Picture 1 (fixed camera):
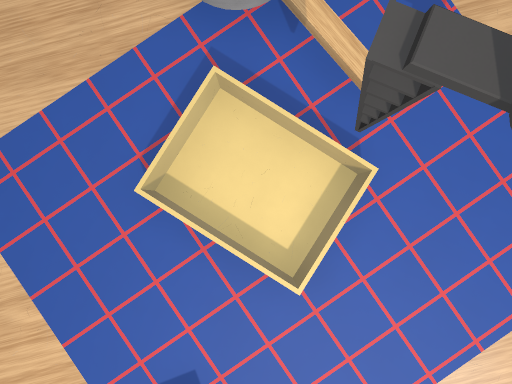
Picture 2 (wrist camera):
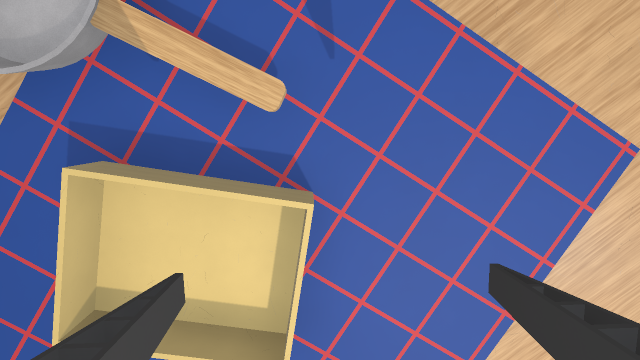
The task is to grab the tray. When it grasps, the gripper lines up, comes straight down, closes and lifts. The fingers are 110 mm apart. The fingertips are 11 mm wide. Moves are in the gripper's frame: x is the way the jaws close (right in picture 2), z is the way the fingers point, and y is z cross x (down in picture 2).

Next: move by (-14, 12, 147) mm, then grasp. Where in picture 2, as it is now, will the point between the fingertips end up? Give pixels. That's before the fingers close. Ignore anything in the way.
(304, 216)

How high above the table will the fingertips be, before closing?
12 mm

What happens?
It's held firmly, and lifts cleanly.

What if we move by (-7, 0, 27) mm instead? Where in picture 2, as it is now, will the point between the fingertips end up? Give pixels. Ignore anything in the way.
(317, 257)

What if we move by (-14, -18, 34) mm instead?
(299, 213)
